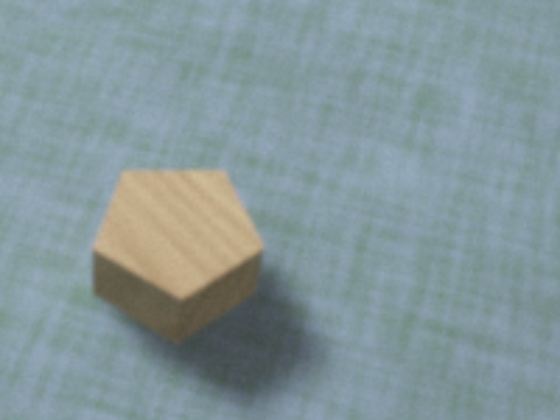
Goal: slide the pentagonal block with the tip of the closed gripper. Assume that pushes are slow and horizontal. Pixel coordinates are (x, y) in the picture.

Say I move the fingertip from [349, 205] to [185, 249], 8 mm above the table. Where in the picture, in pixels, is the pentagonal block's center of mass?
[174, 249]

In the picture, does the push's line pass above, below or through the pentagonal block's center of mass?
Through it

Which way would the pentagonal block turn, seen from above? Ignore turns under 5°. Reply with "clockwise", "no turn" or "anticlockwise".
no turn
